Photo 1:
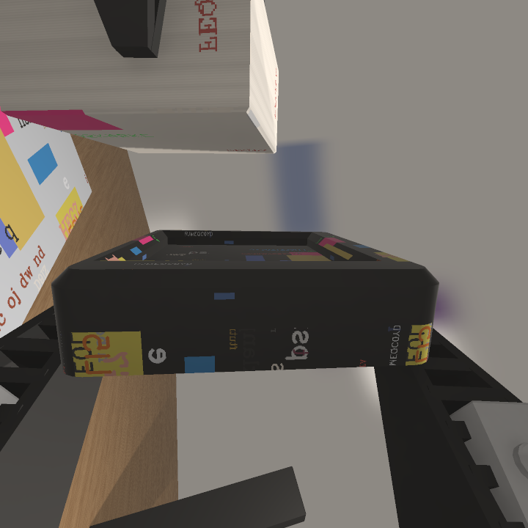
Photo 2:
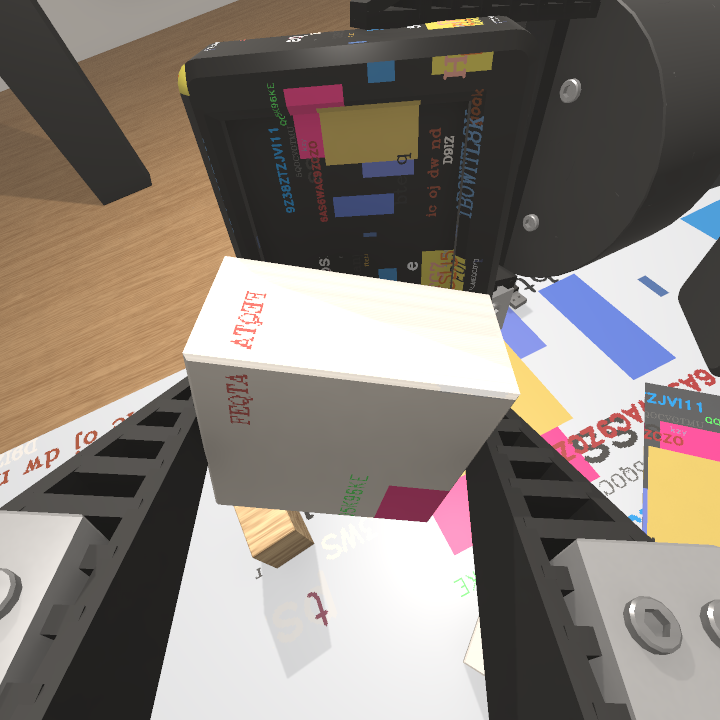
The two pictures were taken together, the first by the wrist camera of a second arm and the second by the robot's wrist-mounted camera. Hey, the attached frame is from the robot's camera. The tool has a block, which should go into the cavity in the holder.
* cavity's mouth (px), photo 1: (241, 241)
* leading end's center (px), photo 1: (174, 139)
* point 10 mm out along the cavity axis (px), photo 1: (241, 201)
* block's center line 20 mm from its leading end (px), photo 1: (171, 46)
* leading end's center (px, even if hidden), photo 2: (344, 362)
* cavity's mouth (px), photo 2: (353, 231)
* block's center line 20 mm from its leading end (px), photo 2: (338, 445)
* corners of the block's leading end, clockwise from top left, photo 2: (230, 257), (483, 294), (418, 430), (242, 411)
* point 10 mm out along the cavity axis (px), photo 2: (352, 256)
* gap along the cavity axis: 24.4 mm
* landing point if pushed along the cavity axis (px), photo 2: (348, 290)
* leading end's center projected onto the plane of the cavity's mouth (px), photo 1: (178, 239)
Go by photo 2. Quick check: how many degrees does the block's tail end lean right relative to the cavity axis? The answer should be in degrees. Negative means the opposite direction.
0
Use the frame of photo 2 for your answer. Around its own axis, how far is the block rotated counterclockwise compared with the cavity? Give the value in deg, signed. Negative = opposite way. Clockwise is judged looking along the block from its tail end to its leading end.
-14
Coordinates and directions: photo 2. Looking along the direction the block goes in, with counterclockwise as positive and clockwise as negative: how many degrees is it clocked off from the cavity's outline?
-14°
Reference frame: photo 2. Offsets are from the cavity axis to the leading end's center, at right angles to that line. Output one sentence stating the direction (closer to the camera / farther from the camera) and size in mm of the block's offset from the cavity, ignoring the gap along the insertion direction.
The block is 16.4 mm farther from the camera.
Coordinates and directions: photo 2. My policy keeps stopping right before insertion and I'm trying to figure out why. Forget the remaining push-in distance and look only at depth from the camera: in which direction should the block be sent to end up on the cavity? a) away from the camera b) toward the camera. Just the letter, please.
b
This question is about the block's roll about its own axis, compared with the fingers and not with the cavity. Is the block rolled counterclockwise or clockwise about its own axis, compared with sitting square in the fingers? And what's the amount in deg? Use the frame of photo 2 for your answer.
clockwise, 5°
